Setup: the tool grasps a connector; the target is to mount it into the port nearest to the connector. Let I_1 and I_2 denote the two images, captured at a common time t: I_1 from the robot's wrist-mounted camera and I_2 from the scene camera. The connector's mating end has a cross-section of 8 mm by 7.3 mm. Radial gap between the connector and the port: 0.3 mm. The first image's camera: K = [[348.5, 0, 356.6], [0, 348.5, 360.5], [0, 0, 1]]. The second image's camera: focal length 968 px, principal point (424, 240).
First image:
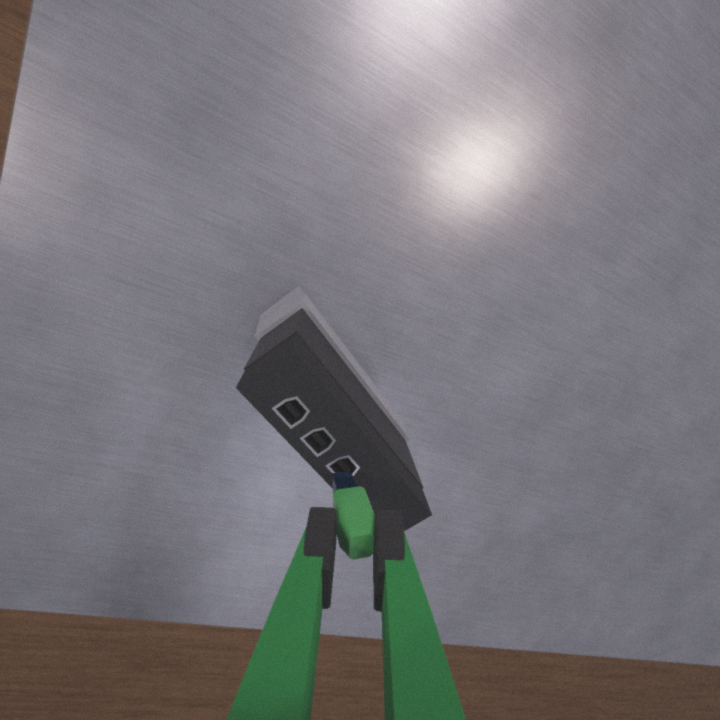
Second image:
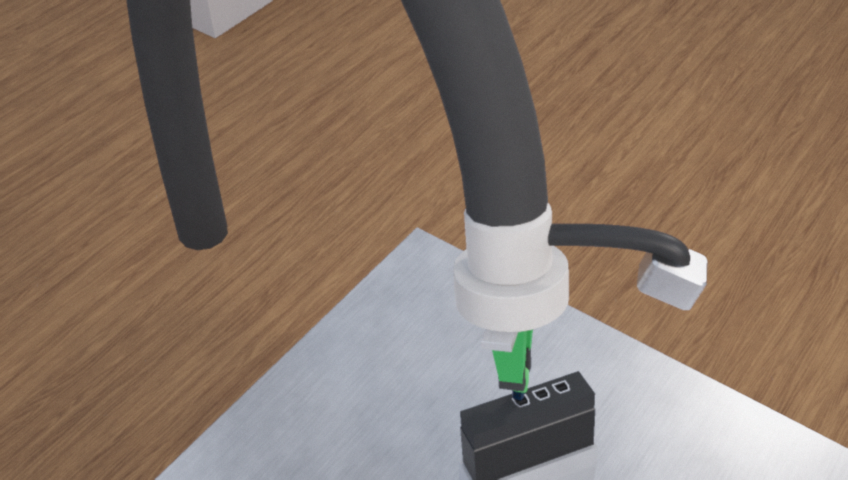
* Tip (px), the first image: (342, 480)
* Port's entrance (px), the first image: (344, 467)
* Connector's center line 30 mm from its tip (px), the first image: (361, 545)
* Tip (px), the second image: (518, 395)
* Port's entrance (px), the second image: (521, 400)
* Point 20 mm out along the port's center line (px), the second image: (521, 380)
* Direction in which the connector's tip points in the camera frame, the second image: [0.06, 0.69, 0.72]
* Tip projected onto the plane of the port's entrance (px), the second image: (518, 399)
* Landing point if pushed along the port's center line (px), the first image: (341, 473)
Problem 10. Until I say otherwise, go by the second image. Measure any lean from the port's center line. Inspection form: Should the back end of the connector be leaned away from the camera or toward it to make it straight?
The back end should be leaned 8.3° away from the camera.
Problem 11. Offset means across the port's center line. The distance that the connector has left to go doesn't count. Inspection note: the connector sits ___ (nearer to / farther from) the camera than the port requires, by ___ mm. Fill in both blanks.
Farther from, 1.4 mm
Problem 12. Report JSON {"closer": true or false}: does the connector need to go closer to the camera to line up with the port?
{"closer": true}
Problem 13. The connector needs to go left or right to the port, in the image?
Right
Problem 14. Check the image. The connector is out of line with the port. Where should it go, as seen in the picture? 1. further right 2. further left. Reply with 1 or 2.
1
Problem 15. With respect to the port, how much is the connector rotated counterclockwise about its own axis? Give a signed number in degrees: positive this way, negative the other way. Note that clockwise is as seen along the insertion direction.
-36.4
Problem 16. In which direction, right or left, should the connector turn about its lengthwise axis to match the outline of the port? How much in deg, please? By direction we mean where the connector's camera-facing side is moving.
Right, 36.4 degrees
